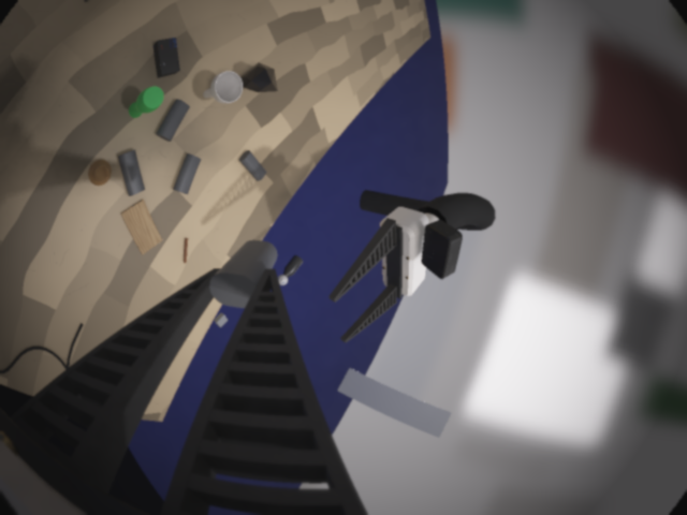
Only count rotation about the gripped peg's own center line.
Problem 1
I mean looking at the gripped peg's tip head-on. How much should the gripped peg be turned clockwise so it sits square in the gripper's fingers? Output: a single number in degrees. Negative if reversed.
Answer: 7
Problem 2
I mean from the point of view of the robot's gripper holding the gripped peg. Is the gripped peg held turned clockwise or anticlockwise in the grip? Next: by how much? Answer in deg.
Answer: 7° clockwise
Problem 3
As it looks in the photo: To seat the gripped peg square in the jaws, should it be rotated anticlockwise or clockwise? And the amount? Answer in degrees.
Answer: 7° anticlockwise
